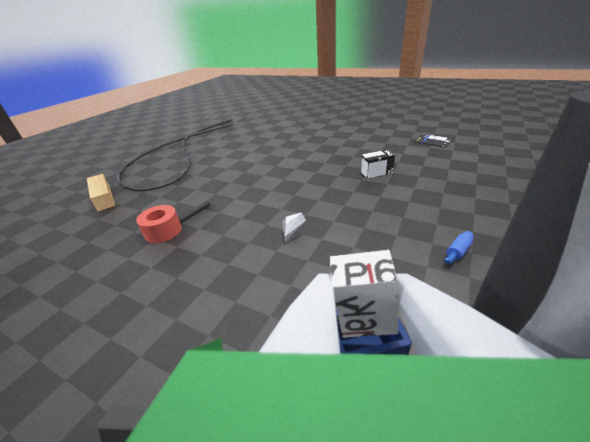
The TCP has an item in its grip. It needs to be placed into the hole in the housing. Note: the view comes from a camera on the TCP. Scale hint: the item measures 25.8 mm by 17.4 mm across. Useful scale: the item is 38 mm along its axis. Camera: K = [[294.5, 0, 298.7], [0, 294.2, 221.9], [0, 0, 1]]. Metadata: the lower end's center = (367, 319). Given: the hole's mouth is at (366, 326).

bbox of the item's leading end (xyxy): [340, 302, 398, 337]
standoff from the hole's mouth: 6.5 mm

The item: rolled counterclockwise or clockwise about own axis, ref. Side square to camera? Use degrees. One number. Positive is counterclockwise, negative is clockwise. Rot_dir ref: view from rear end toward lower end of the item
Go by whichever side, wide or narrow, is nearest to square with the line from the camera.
1
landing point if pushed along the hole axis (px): (366, 327)
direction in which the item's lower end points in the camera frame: [0.21, 0.77, 0.60]

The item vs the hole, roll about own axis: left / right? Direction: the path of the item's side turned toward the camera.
left

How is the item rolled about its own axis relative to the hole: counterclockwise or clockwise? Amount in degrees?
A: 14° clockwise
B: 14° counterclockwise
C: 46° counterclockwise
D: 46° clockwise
A

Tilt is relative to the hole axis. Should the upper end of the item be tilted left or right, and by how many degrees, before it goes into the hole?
Right, 7 degrees

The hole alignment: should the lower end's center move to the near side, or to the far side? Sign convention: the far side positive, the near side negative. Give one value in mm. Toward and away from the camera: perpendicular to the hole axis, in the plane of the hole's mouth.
0.3

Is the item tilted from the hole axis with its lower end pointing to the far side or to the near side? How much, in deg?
far side, 4°

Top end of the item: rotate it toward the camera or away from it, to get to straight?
Away
